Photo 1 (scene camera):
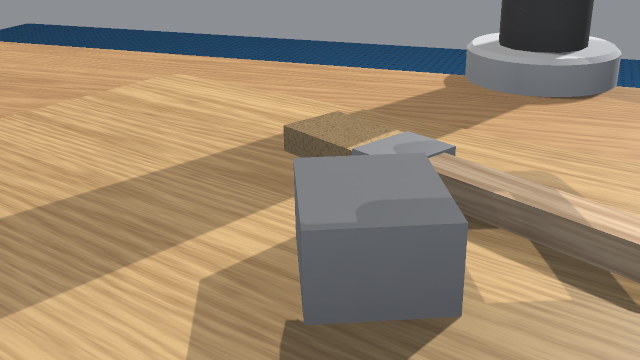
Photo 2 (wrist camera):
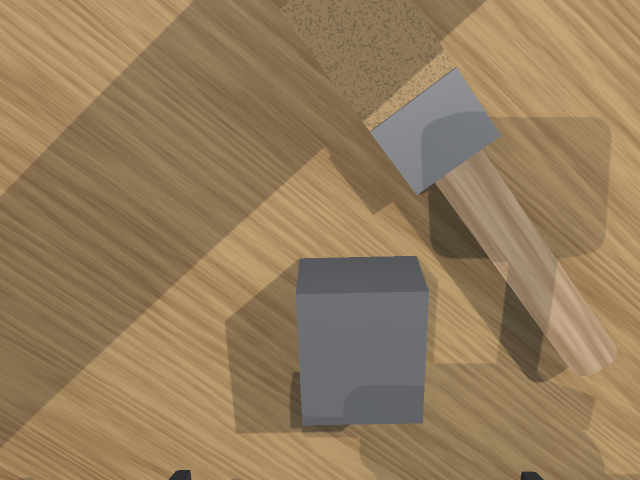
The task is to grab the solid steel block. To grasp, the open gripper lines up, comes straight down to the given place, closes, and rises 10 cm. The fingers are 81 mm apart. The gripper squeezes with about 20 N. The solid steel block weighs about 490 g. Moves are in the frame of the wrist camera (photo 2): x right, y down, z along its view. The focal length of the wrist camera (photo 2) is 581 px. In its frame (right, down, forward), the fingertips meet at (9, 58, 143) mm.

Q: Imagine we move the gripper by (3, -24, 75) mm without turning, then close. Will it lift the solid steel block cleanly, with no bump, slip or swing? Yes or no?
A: Yes
